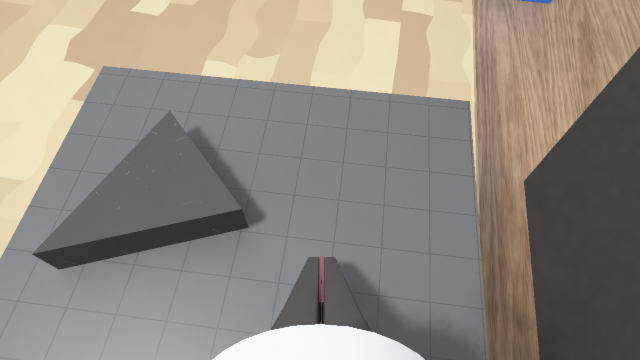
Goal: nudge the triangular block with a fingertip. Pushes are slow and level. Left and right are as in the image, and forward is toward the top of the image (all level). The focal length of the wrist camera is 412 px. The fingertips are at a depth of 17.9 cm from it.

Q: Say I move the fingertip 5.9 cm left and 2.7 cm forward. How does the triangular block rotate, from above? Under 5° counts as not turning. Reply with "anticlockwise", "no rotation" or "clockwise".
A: anticlockwise

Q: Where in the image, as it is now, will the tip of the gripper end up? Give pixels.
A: (195, 211)
